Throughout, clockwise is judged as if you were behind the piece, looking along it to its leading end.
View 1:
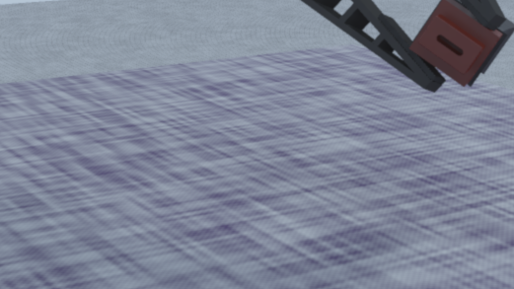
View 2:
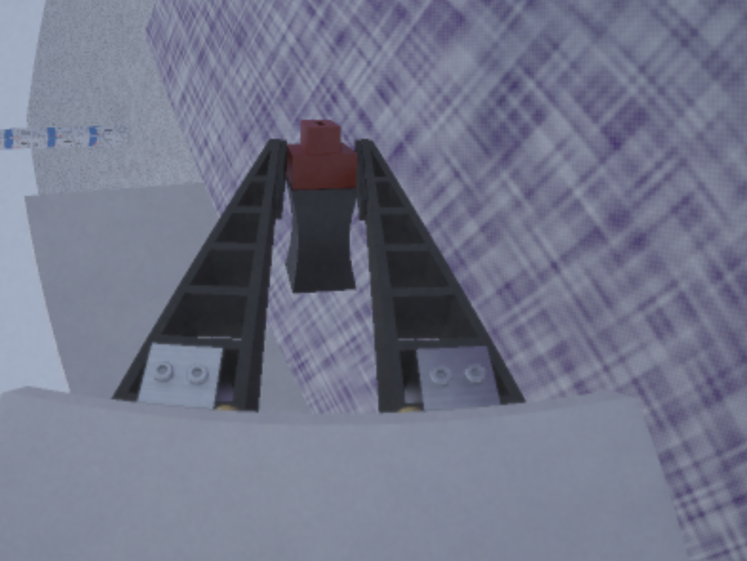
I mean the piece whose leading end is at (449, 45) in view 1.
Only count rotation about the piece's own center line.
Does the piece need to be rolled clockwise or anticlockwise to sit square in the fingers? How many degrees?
9° anticlockwise
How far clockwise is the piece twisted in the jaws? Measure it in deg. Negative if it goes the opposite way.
9
